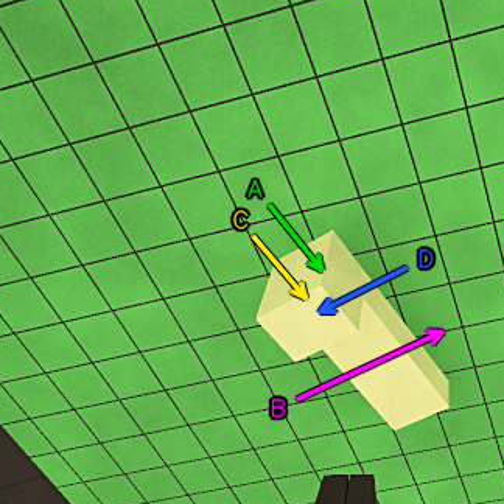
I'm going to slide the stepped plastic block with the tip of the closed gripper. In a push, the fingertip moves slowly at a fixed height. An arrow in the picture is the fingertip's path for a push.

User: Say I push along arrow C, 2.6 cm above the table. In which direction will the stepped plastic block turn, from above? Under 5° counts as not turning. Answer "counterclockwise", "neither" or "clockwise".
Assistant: neither
